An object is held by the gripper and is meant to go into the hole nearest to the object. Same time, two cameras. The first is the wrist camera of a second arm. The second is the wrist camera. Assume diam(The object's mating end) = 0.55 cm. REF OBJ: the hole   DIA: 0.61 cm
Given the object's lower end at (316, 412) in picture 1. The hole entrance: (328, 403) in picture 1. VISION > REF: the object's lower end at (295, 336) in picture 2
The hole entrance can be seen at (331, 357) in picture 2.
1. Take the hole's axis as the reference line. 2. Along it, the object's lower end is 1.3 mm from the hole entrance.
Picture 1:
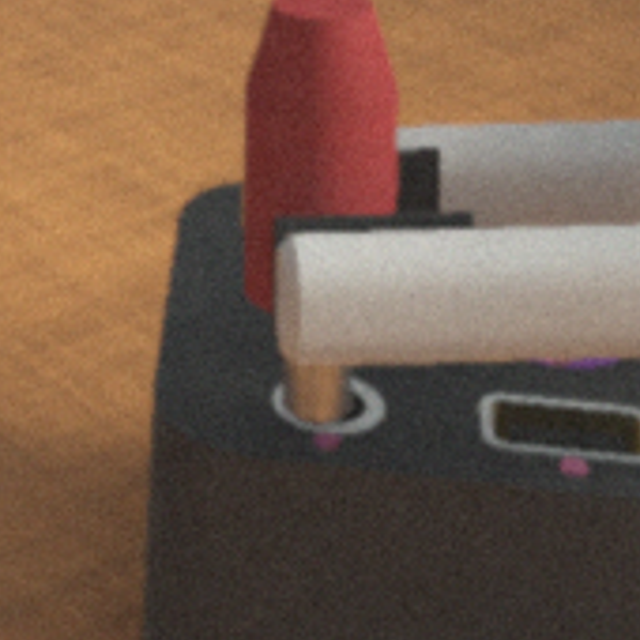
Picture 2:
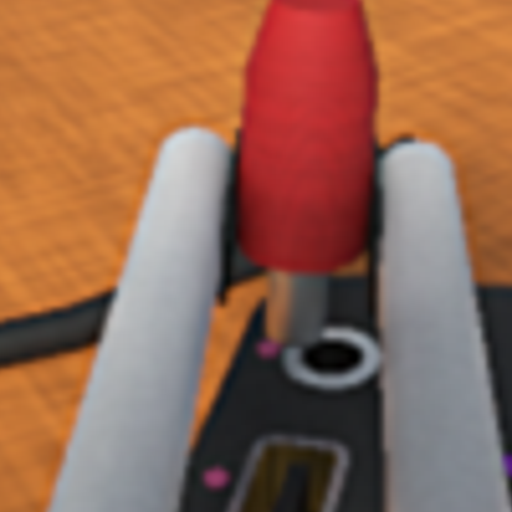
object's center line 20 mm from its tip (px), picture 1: (319, 184)
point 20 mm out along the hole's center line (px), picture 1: (344, 186)
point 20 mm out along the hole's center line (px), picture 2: (330, 180)
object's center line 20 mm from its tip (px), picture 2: (306, 155)
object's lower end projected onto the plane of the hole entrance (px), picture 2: (295, 346)
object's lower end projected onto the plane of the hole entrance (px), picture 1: (315, 426)
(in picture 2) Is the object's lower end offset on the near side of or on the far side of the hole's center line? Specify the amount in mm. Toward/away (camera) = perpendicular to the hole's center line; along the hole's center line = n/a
2 mm to the far side
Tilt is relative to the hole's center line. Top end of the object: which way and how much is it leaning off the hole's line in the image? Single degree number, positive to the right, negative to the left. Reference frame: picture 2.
4°
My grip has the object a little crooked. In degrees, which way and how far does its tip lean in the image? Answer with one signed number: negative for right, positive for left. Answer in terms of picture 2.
4°
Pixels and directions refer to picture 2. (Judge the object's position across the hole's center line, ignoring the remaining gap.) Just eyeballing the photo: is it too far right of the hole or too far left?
It's too far left.
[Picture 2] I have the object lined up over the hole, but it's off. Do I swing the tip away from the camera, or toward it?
Away from the camera.
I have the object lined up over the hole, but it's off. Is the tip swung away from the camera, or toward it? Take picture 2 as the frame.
Toward the camera.
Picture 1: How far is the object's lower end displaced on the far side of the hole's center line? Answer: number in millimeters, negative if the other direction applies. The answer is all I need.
-4
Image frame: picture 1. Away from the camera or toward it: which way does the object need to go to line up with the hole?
away
